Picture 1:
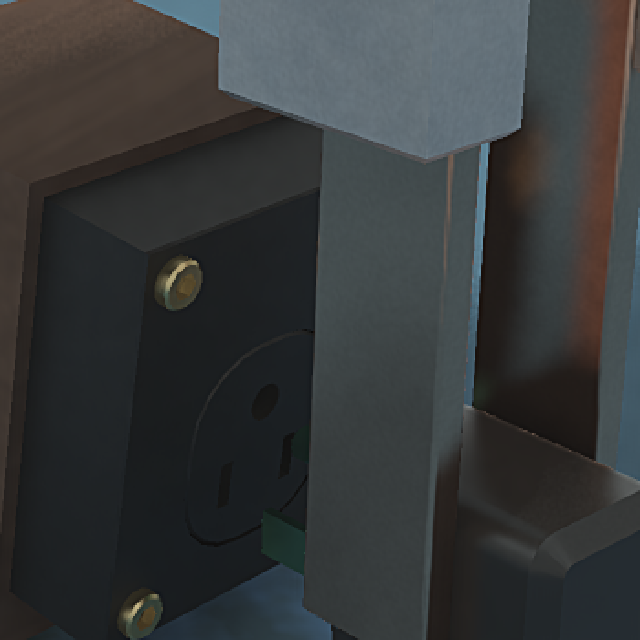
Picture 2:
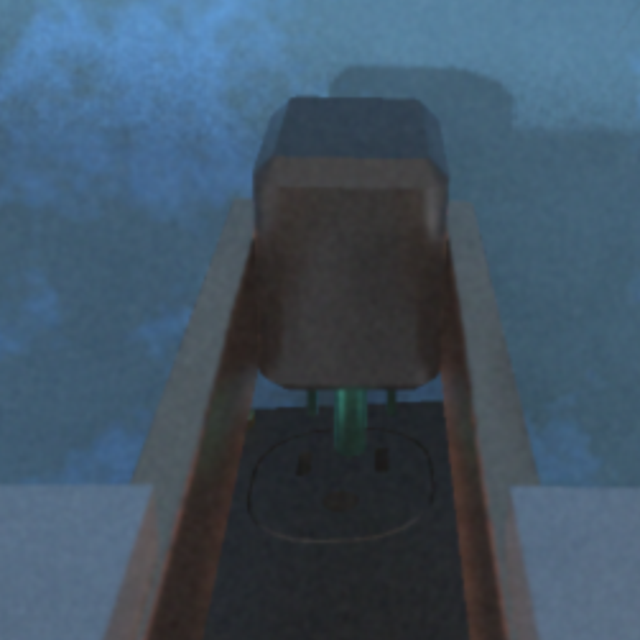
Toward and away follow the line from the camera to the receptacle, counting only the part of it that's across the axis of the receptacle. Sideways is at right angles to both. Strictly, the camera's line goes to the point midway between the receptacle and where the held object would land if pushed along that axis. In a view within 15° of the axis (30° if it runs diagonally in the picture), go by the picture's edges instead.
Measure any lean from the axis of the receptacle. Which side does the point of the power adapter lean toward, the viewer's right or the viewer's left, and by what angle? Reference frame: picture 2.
The viewer's left, 3°
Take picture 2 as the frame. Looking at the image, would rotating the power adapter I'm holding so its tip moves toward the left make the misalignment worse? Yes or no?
Yes
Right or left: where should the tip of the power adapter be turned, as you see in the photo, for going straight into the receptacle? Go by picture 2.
right
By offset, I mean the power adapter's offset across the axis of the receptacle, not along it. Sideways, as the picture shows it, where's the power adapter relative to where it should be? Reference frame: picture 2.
Too far right
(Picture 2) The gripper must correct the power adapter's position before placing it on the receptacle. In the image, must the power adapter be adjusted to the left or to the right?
To the left
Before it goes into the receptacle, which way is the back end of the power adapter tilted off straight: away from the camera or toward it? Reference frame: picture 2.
The back end is tilted 7° toward the camera.
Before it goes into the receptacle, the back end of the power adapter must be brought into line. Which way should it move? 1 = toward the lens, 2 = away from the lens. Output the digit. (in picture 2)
2
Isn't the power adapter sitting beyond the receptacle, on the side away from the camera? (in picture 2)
Yes
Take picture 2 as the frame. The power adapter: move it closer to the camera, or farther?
Closer
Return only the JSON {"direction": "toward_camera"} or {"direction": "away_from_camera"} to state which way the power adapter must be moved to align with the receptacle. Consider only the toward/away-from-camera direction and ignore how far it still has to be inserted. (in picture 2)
{"direction": "toward_camera"}
